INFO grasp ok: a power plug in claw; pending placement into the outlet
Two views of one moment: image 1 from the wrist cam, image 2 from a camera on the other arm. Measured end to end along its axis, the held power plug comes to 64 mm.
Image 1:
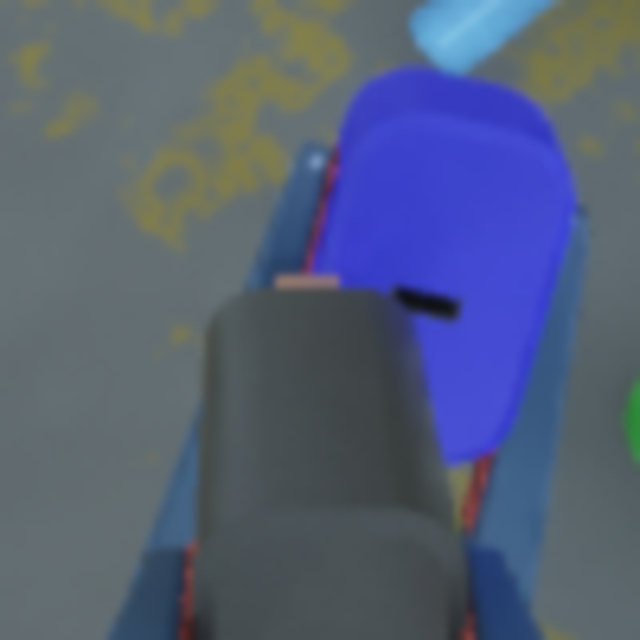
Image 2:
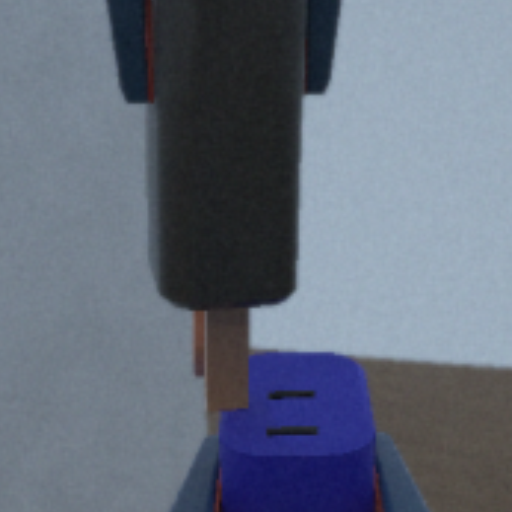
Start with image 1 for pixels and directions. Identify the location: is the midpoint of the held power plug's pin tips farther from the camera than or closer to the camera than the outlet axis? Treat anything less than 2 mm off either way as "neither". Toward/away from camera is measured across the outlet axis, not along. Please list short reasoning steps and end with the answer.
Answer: Image 1: leading end at [306, 341], outlet at [409, 360]
Image 2: leading end at [220, 392], outlet at [291, 412]
Let g be the gap along the axis, d the offset away from image 1's camera, and s the offset to the right in image 1
s ≈ -10.3 mm
In image 1 it looks -2.9 mm out along the axis: 0.38 g + 0.92 d + 0.06 s = -2.9
In image 2 it looks 3.2 mm out along the axis: 0.9 g - 0.42 d + 0.12 s = 3.2
Solving: g = 3.2 mm, d = -3.8 mm
So: closer

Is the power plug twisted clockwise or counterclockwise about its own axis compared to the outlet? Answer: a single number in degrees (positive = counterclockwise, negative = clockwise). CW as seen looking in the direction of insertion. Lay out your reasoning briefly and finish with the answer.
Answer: Across its leading end, its midline runs from [275, 342] to [338, 341]
Matched to the outlet, that would run from [276, 335] to [337, 348]
So it's rolled about 13° counterclockwise
So: 13

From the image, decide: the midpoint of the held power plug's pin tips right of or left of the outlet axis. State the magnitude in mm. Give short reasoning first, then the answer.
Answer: Leading end at [306, 341], outlet at [409, 360]
Gap along the axis ≈ 3.2 mm
Pushed straight in, it lands at [307, 330]
Its miss has a component of 100.8 px left
Scale that way ≈ 9.83 px/mm
Offset = 100.8 / 9.83 = 10.3 mm
So: left, 10.3 mm

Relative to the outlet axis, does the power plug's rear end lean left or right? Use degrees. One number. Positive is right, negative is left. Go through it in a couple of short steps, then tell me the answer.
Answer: Leading end at [306, 341]
50 mm back along its center line: [323, 583]
If it were straight, that would be at [301, 579]
The difference has a component of 21.8 px right
At about 12.82 px/mm, that's 21.8 / 12.82 = 1.7 mm
Its rear end leans asin(1.7 / 50) = 2° that way, so its leading end points left
So: 2
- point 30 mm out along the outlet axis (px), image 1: [421, 488]
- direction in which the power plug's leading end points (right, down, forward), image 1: [-0.09, -0.34, 0.94]
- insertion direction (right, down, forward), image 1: [-0.05, -0.33, 0.94]
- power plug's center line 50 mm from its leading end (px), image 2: [221, 60]
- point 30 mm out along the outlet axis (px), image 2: [288, 221]
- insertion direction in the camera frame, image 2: [-0.01, 0.94, 0.35]
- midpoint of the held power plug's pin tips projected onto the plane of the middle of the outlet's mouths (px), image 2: [221, 410]

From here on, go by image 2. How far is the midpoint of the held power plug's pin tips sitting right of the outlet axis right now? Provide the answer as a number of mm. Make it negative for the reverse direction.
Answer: -10.8
